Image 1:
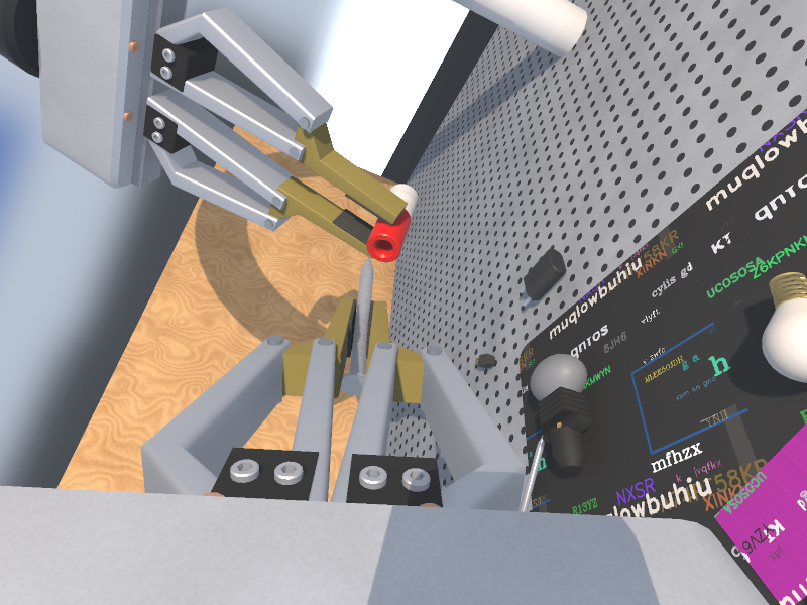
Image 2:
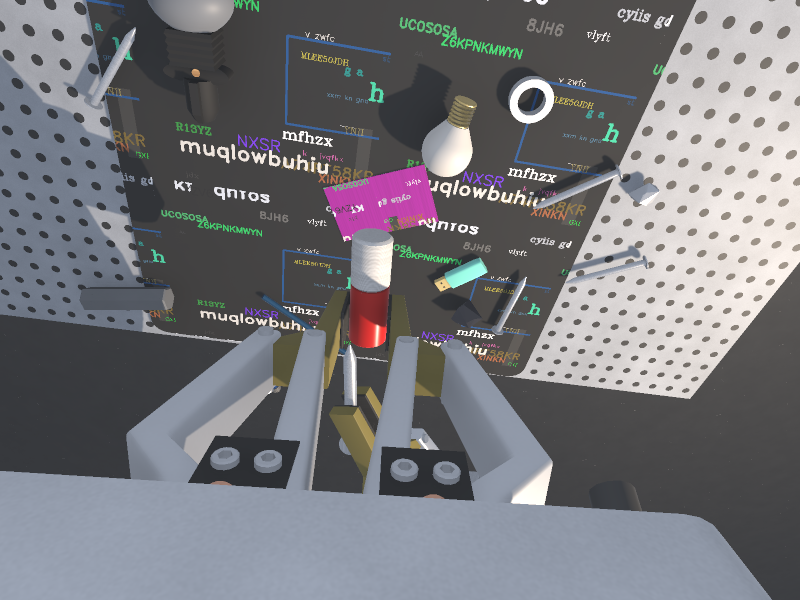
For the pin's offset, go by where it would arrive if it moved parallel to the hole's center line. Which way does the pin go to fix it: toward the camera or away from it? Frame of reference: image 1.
Toward the camera, 6.5 mm.
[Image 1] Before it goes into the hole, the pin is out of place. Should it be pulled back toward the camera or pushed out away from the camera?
Pulled back
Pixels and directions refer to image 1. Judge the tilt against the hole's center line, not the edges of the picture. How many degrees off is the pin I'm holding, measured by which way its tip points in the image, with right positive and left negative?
-11°
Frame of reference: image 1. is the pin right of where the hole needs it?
no
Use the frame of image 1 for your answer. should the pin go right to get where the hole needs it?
yes
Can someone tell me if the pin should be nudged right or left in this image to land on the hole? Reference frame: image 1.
It should be nudged right.
